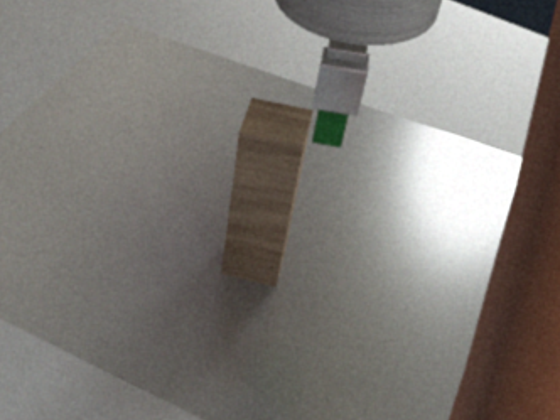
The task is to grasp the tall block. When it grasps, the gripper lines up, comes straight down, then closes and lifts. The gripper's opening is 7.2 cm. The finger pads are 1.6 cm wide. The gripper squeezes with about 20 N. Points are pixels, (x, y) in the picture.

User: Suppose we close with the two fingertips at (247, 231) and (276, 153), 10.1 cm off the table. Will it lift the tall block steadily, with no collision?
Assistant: No
